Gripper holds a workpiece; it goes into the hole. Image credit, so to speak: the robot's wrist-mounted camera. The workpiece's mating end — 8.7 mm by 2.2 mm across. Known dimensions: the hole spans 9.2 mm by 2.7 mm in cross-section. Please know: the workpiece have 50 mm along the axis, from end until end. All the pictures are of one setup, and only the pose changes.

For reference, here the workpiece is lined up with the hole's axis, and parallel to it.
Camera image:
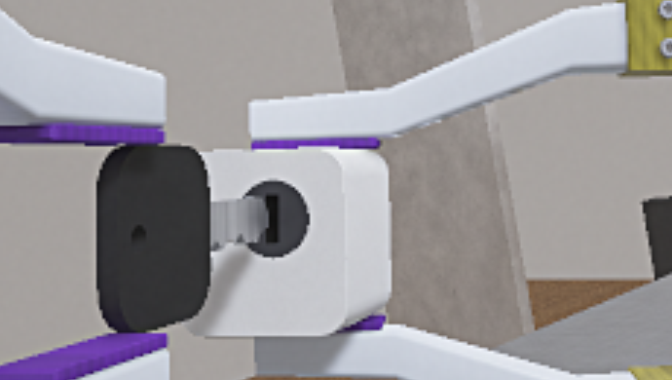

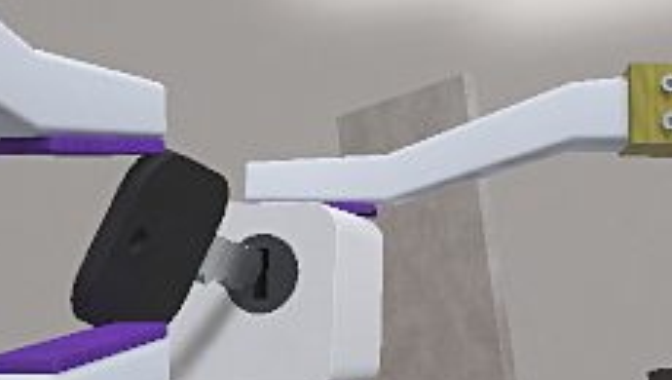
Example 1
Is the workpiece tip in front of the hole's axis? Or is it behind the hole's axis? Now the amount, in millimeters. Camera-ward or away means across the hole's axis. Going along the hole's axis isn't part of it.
1.3 mm behind
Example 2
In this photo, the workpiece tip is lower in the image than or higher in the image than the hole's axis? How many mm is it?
0.3 mm lower
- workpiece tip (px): [253, 273]
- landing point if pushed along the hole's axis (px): [254, 274]

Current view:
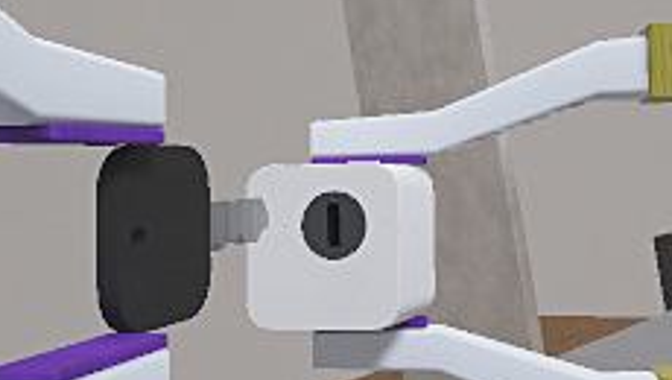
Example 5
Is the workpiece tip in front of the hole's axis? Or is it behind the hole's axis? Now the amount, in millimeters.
2.2 mm behind
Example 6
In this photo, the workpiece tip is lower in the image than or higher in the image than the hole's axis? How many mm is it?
1.9 mm higher
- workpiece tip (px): [263, 220]
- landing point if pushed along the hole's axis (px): [323, 216]
